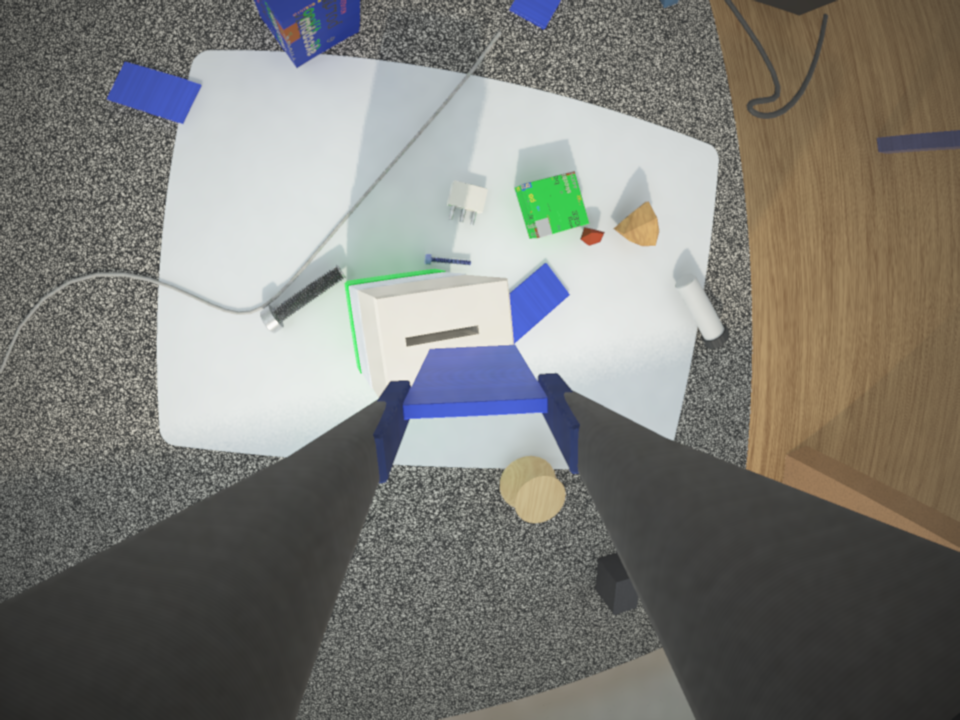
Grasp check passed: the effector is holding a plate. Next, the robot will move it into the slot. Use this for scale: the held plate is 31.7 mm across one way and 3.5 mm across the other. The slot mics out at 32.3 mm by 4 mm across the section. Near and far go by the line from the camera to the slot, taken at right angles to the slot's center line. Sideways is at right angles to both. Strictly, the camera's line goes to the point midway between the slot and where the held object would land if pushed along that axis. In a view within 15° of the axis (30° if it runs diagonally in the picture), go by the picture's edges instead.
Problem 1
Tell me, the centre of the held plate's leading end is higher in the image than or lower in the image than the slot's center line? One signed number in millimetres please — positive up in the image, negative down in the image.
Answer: -0.2

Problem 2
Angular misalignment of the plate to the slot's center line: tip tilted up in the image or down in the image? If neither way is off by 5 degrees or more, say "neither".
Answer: Up

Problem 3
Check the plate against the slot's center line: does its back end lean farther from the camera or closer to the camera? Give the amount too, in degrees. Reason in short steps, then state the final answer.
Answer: Tip at [472, 350]
50 mm back along its center line: [474, 382]
If it were straight, that would be at [534, 381]
The difference has a component of 49.3 px closer to the camera
At about 3.26 px/mm, that's 49.3 / 3.26 = 15.1 mm
Its back end leans asin(15.1 / 50) = 18° that way, so its tip points farther from the camera
Answer: 18 degrees closer

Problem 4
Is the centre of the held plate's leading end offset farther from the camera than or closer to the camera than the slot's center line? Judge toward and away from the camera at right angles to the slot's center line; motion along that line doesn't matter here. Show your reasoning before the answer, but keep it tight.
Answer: Tip at [472, 350], slot at [443, 335]
Gap along the axis ≈ 27.5 mm
Pushed straight in, it lands at [450, 339]
Its miss has a component of 8.3 px farther from the camera
Scale that way ≈ 2.25 px/mm
Offset = 8.3 / 2.25 = 3.7 mm
Answer: Farther

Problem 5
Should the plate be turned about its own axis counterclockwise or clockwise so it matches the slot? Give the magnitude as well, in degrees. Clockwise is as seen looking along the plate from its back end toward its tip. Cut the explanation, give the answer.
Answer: 4 degrees counterclockwise

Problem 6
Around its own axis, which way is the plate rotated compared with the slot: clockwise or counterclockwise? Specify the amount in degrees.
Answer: 4 degrees clockwise

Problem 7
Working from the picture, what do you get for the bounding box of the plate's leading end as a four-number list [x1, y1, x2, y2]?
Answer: [429, 344, 515, 357]

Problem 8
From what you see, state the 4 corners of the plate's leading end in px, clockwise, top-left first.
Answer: [429, 348], [515, 344], [515, 353], [430, 357]

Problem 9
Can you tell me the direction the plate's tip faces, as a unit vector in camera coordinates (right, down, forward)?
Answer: [-0.02, -0.19, 0.98]

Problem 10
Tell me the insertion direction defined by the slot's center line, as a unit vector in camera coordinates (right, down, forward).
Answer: [-0.36, -0.19, 0.92]
